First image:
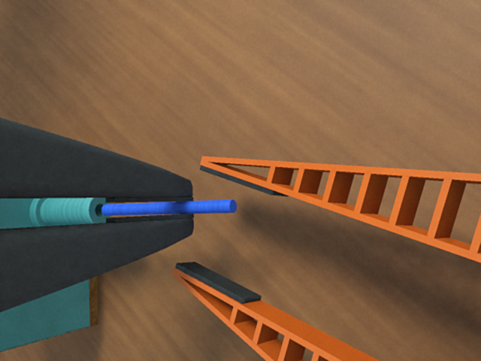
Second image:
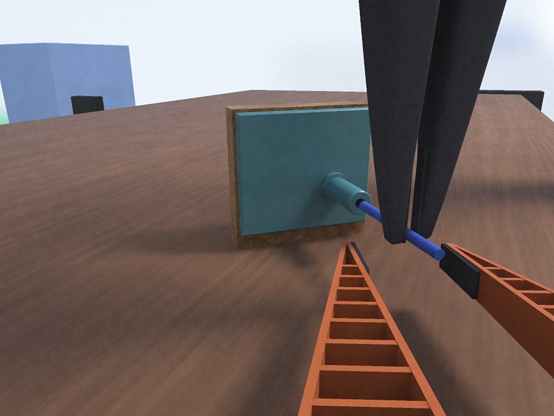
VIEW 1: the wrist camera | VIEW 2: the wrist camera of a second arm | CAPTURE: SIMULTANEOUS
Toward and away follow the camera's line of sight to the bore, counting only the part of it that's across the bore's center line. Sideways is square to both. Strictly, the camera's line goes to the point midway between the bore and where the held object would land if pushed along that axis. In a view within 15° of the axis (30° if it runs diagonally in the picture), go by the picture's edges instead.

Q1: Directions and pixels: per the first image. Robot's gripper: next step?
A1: It's lined up and straight, so guide it straight in.
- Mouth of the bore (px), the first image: (100, 210)
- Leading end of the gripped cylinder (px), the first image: (105, 210)
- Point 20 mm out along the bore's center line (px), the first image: (139, 208)
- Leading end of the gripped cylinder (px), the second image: (363, 205)
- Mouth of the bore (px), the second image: (360, 203)
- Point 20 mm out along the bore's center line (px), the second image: (381, 217)
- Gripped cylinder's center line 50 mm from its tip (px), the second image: (427, 246)
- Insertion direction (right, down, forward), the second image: [-0.29, -0.31, 0.91]
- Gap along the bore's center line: 3 mm
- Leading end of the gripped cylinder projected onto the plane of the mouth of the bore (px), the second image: (360, 203)
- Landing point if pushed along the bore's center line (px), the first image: (100, 210)
